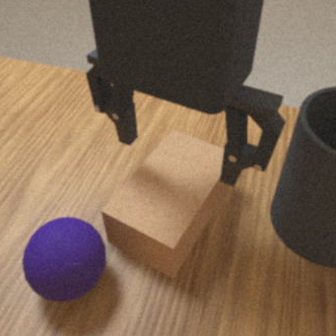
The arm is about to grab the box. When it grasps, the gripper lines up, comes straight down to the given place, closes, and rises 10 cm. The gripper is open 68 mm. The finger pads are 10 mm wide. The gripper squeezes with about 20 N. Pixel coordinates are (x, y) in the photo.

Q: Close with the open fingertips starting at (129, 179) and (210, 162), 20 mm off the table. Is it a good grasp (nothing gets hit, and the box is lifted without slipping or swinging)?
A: No.
